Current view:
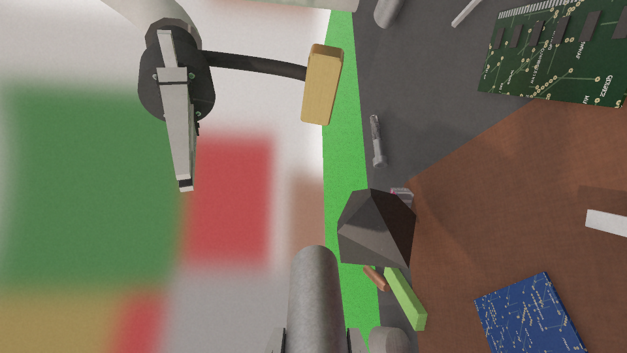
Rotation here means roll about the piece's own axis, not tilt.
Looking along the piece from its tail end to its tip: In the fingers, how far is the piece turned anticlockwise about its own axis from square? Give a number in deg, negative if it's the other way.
-6
